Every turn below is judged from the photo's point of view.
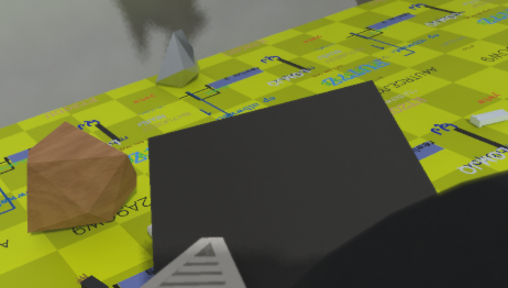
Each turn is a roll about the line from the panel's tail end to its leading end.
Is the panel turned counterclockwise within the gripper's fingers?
Yes
